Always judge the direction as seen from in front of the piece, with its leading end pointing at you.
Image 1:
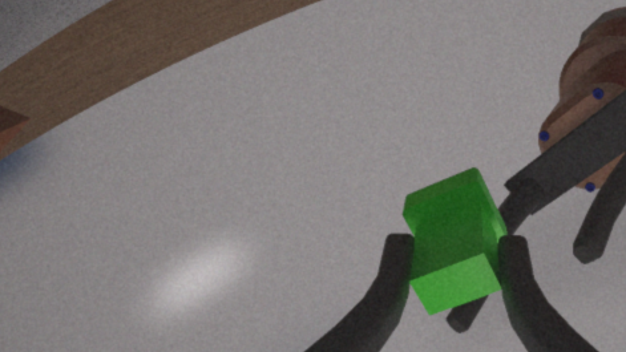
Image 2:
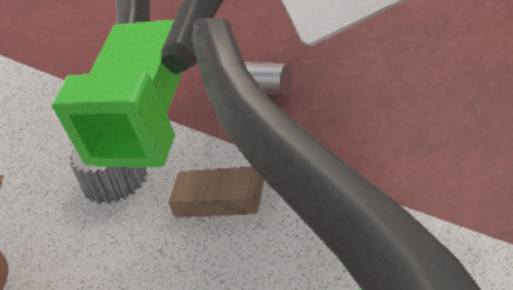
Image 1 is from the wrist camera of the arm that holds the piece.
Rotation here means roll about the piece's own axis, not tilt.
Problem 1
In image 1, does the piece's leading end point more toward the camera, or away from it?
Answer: away

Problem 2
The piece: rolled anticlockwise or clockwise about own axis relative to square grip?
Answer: clockwise

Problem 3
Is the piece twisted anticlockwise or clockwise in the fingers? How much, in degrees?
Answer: clockwise, 25 degrees
